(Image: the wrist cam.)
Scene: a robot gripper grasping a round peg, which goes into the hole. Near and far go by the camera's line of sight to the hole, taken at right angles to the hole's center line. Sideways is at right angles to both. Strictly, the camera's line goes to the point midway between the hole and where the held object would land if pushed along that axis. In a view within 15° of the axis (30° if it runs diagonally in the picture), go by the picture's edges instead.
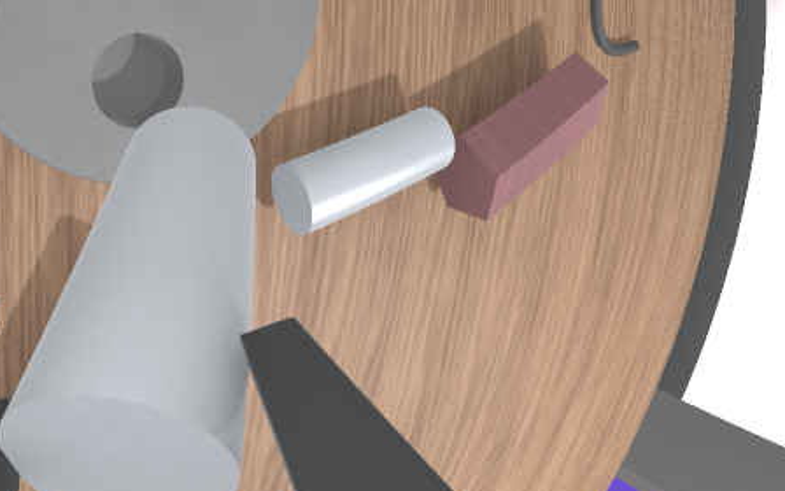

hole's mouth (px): (139, 81)
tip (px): (190, 166)
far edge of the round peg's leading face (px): (241, 201)
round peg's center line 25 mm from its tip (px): (169, 261)
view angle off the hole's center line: 20.1 degrees
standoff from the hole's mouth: 42.9 mm
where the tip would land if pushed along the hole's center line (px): (115, 117)
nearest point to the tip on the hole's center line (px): (223, 114)
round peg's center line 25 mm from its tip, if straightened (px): (270, 217)
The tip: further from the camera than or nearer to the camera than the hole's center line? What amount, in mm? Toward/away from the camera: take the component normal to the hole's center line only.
nearer, 1.1 mm
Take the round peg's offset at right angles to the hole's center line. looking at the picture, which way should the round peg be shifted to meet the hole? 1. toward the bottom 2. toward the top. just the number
2
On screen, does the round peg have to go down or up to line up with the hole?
Up
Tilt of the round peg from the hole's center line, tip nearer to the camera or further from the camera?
further
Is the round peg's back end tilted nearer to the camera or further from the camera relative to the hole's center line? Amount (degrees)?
nearer, 19.8 degrees
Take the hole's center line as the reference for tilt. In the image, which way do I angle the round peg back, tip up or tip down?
Tip down
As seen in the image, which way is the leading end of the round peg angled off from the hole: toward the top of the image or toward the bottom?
top
